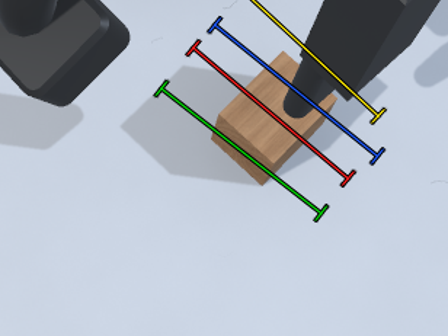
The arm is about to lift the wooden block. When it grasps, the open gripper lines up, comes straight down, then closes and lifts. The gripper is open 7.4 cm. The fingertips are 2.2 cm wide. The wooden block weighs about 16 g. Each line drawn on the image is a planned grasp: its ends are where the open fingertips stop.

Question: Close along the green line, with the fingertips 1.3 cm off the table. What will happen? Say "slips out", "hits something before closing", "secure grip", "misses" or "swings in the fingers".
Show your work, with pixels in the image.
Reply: Open fingertips: (161, 88) and (321, 213)
Way in: clear.
The fingers overlap it by 1.6 cm from their tips.
Width at the pads: 2.6 cm
Once gripped, the pads press on it head-on.
Weight: about 16 g
Center of mass: (272, 119), 1.4 cm horizontally from the middle of where it's gripped
The pads can hold that.
Answer: secure grip
